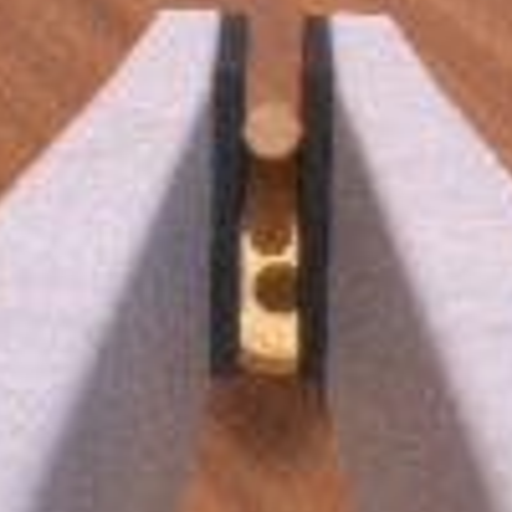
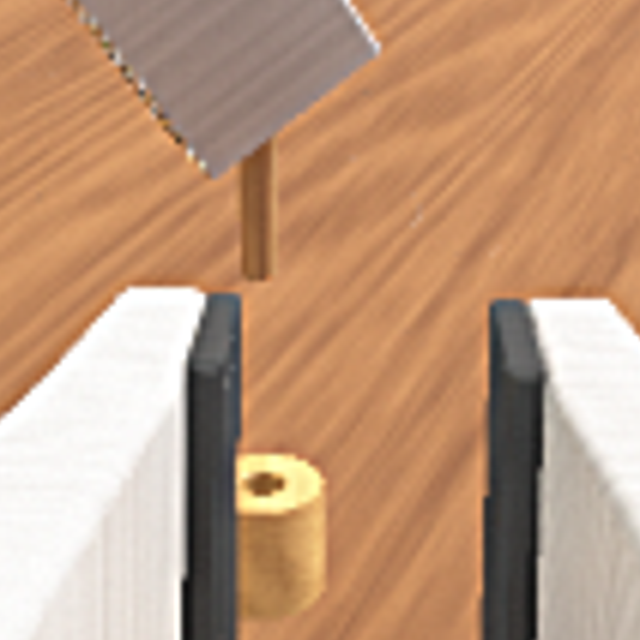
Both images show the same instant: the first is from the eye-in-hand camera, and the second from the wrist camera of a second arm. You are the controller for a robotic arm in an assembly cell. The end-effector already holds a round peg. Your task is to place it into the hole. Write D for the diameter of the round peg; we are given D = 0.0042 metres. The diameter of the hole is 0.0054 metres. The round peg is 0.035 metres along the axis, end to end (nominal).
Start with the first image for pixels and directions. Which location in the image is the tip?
[270, 234]

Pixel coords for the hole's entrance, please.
[279, 288]

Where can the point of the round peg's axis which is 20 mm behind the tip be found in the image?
[271, 180]

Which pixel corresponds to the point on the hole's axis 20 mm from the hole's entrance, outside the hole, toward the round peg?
[282, 250]

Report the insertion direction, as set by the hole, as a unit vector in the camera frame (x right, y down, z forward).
[0.00, 0.40, 0.92]

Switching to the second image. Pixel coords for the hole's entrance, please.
[262, 482]

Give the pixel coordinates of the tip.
[259, 274]

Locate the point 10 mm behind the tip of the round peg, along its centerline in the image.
[258, 192]

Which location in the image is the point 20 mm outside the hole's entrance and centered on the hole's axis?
[261, 328]

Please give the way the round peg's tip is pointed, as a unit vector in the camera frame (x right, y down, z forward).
[0.00, 0.94, 0.35]

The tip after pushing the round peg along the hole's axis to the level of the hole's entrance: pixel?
[261, 478]

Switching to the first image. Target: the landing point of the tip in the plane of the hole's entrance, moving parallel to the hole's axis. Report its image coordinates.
[268, 286]

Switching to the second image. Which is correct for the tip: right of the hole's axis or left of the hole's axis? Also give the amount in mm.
0.2 mm left

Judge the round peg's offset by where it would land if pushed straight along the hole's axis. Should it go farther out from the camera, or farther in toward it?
Farther in toward the camera, 1.2 mm.

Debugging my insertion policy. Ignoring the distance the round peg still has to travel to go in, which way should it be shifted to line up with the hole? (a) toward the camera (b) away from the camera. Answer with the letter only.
a

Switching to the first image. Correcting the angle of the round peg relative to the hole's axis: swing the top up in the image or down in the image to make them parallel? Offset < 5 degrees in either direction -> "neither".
neither
